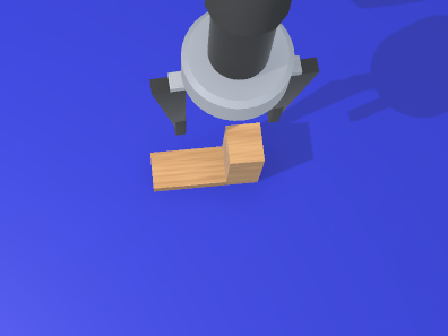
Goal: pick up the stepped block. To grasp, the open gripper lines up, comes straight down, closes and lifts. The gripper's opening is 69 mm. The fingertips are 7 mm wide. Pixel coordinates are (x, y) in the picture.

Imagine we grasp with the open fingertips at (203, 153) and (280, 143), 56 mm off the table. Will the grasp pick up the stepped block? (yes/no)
yes
